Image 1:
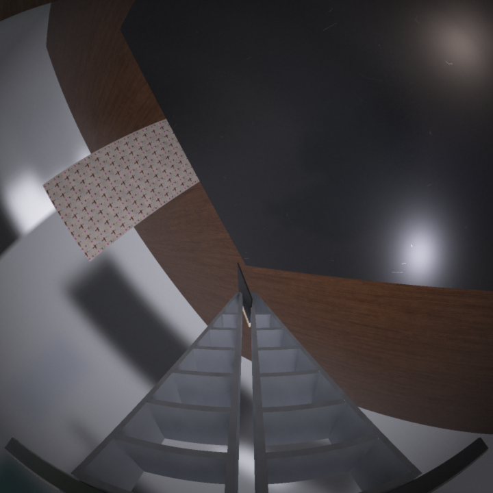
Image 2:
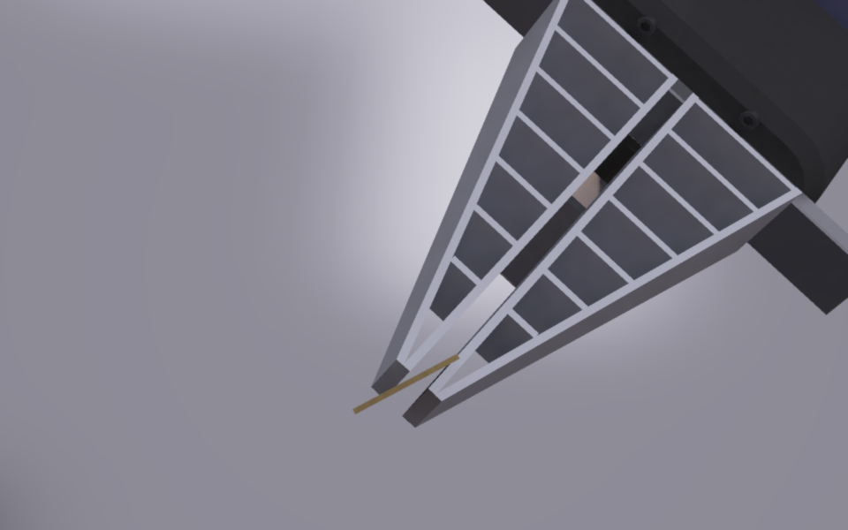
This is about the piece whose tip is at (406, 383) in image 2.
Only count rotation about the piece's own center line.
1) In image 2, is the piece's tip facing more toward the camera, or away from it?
Toward

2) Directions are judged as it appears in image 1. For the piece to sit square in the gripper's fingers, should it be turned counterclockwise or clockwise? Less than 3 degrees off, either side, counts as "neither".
Clockwise
